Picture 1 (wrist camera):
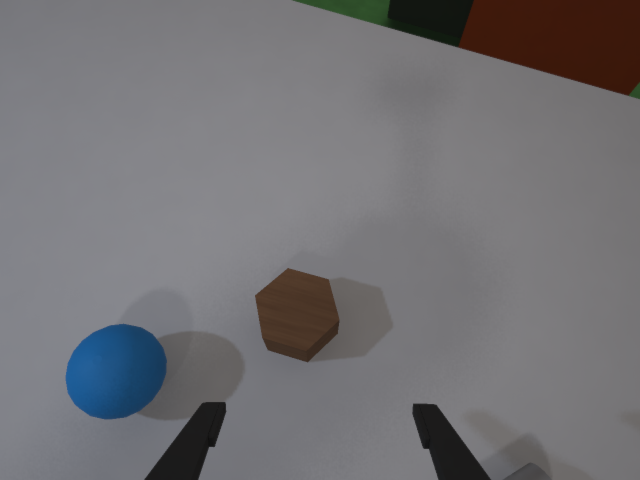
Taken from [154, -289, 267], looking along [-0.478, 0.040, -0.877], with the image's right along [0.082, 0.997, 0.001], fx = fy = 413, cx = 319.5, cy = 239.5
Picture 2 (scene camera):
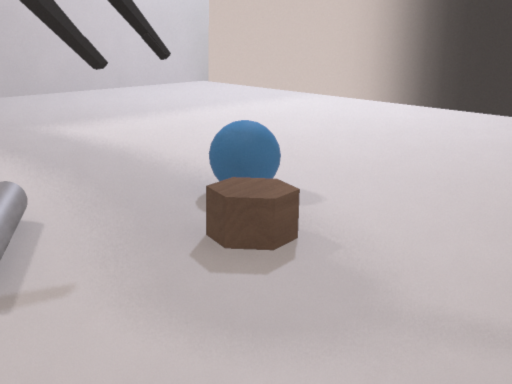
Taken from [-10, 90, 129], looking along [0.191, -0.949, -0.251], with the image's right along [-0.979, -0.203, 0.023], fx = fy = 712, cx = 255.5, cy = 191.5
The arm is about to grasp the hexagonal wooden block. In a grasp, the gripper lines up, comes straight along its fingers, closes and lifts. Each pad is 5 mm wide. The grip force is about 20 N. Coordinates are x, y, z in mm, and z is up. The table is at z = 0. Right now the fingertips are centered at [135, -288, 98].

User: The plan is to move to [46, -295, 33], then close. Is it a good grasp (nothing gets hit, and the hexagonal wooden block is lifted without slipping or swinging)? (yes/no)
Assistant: no

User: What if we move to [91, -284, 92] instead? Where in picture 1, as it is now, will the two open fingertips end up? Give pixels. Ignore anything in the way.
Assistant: [241, 303] and [400, 304]

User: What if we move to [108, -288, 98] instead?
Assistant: [228, 336] and [400, 338]

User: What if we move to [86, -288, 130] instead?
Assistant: [212, 255] and [404, 257]

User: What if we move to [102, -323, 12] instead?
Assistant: [198, 371] and [316, 372]
